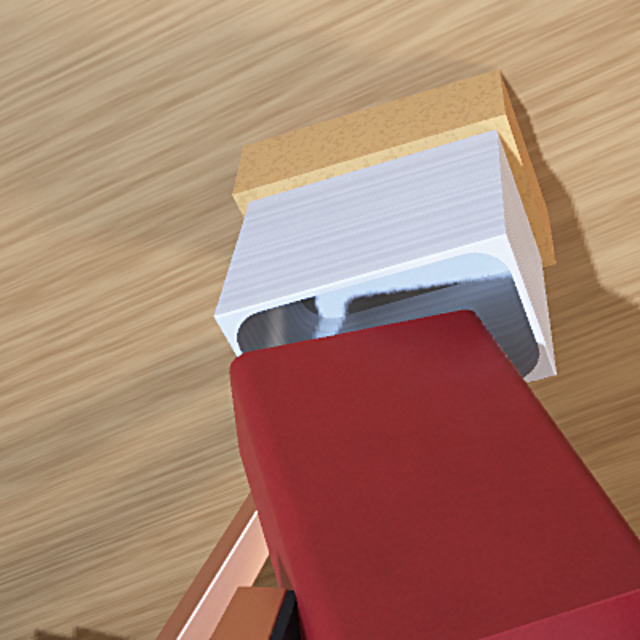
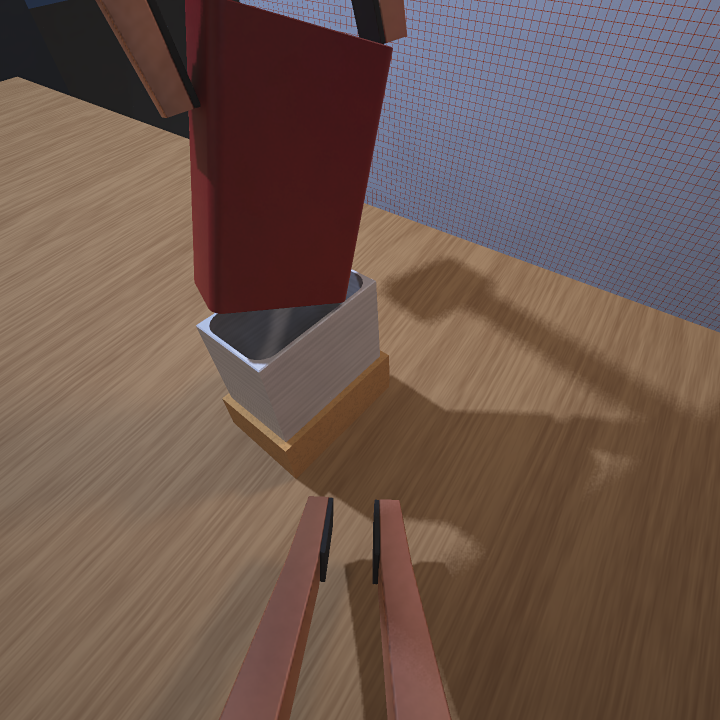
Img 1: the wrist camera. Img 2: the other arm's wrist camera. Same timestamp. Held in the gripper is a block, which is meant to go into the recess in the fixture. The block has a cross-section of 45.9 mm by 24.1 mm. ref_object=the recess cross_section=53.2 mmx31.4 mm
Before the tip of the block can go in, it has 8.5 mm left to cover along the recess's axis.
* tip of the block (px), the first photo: (361, 384)
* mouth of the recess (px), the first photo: (390, 347)
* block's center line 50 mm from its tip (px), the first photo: (455, 575)
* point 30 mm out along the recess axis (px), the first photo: (382, 460)
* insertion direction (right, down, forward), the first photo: [-0.06, -0.55, 0.83]
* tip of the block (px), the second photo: (272, 290)
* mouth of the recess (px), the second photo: (288, 301)
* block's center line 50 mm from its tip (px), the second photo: (286, 123)
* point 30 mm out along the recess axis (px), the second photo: (269, 225)
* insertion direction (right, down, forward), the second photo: [0.06, 0.66, 0.75]
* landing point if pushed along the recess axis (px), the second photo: (278, 309)
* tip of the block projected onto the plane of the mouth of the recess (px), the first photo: (364, 355)
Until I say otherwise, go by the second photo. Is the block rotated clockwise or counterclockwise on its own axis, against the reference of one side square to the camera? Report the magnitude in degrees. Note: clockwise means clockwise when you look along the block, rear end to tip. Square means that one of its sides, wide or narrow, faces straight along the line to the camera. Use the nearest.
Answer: counterclockwise, 23 degrees
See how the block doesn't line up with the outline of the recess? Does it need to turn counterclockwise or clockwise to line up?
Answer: counterclockwise
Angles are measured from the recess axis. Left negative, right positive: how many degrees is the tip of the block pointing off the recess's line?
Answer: -18°
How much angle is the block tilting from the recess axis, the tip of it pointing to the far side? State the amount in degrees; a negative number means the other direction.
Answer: -9
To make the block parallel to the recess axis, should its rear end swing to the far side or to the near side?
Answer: near side
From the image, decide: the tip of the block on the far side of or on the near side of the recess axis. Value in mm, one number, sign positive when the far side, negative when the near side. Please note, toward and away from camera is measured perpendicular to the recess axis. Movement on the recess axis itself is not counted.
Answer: -3.0
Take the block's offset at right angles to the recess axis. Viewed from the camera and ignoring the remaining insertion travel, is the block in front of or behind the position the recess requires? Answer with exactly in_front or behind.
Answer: in_front
